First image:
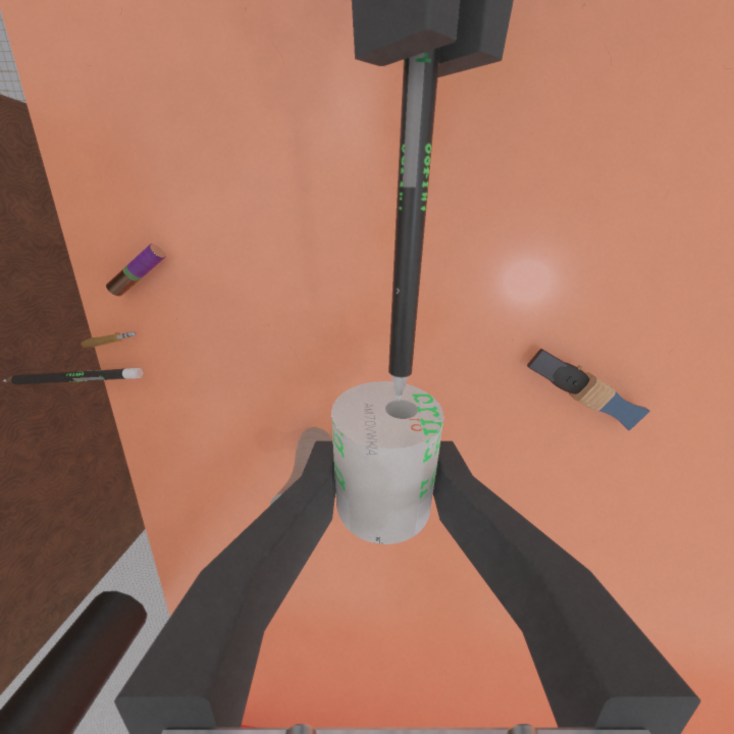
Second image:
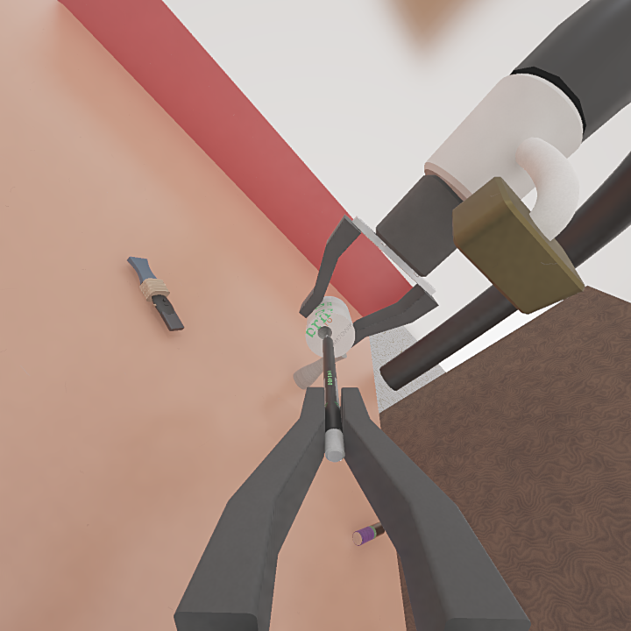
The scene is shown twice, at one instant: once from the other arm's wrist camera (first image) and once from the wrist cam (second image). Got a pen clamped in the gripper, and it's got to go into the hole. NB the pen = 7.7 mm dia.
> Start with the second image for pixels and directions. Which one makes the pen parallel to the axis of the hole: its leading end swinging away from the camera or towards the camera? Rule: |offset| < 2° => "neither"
neither

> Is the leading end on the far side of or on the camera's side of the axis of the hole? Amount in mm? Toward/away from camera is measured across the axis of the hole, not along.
Far side, 0.2 mm

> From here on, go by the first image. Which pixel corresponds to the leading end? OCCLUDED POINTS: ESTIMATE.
(398, 400)

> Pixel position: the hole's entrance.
(401, 408)

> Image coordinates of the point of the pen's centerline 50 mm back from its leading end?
(408, 247)

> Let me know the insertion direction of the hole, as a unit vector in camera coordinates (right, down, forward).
[-0.01, 0.88, 0.48]

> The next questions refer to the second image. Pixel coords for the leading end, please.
(327, 335)

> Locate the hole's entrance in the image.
(324, 332)

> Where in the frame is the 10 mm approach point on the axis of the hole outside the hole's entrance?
(325, 338)

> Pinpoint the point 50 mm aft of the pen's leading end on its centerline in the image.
(329, 368)

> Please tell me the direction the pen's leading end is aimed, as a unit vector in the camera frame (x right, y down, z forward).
[0.01, -0.34, 0.94]

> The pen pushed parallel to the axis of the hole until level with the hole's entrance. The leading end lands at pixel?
(327, 333)

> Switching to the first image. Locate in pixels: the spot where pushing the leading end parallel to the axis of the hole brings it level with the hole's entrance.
(397, 410)
